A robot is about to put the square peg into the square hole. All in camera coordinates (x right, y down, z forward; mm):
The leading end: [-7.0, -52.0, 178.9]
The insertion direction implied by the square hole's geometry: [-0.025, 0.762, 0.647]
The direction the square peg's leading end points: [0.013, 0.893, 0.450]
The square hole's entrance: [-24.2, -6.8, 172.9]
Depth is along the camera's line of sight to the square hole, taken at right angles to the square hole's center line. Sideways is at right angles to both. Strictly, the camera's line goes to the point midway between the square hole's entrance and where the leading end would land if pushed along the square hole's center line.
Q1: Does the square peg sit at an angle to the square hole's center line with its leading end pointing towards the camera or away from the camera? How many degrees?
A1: 13.7 deg towards
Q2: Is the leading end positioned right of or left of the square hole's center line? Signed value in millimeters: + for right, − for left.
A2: 19
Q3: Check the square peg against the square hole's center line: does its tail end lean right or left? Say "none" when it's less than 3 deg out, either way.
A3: none
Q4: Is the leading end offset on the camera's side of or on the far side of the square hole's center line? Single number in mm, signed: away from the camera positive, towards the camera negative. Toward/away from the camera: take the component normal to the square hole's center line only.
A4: 32
